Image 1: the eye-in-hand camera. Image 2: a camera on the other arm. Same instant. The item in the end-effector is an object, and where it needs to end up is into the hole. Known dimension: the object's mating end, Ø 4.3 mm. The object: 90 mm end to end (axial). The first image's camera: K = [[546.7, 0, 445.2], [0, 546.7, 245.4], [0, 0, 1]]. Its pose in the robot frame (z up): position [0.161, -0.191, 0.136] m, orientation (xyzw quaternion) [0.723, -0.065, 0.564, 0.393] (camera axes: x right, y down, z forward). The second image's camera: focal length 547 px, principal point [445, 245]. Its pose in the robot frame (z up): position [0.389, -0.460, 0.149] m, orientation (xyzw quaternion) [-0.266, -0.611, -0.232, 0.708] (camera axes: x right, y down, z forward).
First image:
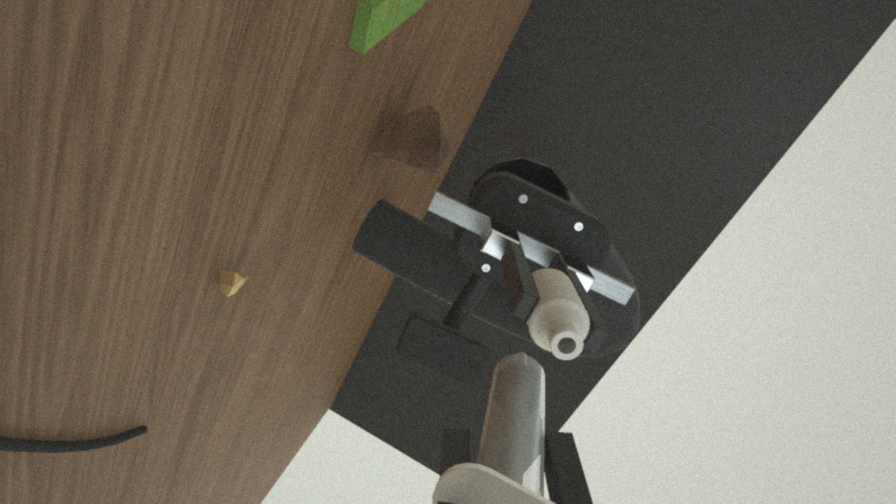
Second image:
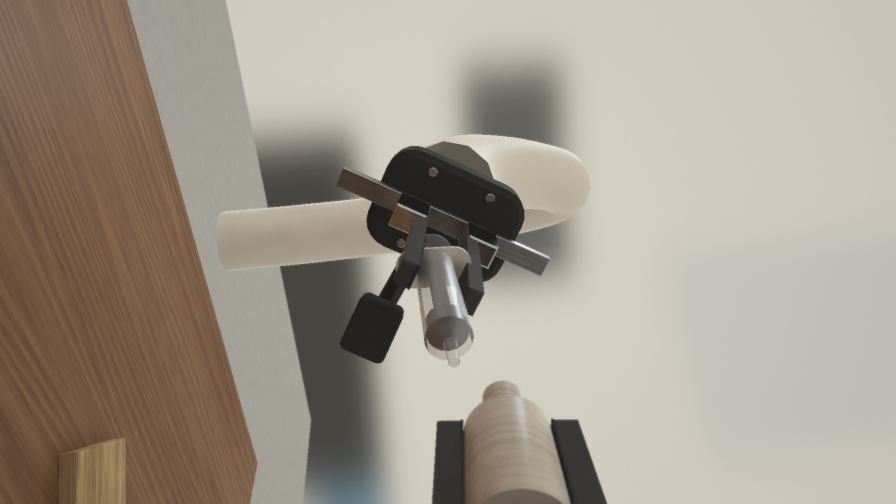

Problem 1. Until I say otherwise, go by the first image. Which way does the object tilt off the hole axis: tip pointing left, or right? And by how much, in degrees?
right, 7°
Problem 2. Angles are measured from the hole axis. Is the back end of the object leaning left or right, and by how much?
Left, 7°
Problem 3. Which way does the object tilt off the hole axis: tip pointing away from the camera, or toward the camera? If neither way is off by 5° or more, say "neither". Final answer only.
neither
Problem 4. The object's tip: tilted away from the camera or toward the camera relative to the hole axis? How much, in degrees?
away, 2°
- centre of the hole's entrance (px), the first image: [566, 345]
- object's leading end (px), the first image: [521, 356]
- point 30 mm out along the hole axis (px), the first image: [584, 392]
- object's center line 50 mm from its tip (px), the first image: [512, 448]
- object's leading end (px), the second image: [454, 362]
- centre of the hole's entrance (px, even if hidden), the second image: [502, 397]
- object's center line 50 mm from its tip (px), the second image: [438, 291]
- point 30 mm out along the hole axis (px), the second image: [495, 348]
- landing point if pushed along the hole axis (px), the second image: [454, 371]
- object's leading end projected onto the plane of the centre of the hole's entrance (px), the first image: [520, 349]
